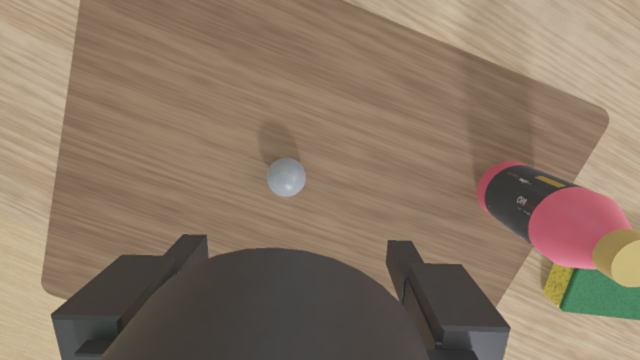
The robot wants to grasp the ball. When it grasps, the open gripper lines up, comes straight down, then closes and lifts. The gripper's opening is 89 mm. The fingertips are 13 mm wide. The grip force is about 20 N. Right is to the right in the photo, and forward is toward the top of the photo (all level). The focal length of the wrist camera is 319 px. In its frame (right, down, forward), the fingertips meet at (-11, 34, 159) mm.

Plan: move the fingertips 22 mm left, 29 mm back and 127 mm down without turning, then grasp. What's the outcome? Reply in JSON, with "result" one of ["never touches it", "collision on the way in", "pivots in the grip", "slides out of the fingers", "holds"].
{"result": "never touches it"}

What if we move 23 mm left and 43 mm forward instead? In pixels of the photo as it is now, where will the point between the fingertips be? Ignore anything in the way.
(245, 165)

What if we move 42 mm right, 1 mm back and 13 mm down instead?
(377, 239)

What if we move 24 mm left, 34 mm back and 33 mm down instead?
(264, 272)

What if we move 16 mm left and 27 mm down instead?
(273, 226)

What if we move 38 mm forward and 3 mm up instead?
(295, 177)

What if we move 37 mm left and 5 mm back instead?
(224, 258)

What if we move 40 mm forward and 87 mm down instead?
(305, 141)
